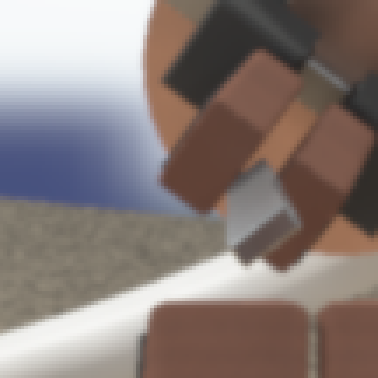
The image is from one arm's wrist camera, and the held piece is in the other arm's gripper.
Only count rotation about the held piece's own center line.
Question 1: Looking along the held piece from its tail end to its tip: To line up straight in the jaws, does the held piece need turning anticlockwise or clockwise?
Clockwise
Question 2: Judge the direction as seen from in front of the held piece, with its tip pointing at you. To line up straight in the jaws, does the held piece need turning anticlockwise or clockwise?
Anticlockwise
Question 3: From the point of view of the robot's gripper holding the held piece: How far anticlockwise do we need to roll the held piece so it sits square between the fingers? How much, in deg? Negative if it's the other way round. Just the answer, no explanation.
-15.9
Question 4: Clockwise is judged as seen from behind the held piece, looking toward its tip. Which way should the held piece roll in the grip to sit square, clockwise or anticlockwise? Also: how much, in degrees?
Clockwise, 15.9°
